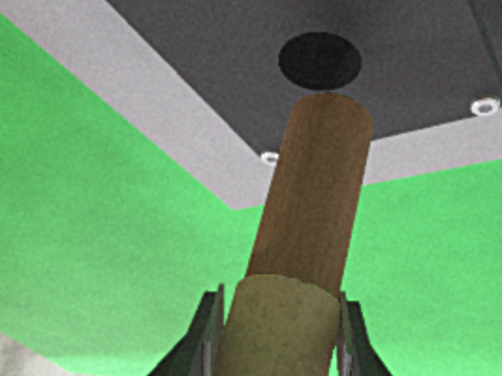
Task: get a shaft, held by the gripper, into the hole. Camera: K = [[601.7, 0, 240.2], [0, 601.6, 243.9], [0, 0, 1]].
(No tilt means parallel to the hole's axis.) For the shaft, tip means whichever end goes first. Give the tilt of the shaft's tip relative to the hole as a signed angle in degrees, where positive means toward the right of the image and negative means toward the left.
+5.8°
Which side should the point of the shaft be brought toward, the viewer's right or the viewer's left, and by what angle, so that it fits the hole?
The viewer's left, 5.8°
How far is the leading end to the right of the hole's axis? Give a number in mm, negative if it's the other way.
+4.5
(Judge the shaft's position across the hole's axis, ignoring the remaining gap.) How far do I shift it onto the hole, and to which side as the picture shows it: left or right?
4.5 mm to the left
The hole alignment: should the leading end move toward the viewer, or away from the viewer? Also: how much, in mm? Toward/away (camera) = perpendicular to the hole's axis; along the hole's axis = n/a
toward, 2.8 mm
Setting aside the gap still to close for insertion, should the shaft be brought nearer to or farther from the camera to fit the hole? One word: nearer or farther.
nearer
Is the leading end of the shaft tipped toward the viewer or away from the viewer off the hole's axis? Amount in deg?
toward, 0.3 degrees
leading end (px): (333, 114)
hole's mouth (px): (319, 63)
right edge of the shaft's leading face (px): (366, 120)
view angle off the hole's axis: 47.2 degrees
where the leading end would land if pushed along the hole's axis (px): (337, 73)
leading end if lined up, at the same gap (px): (314, 104)
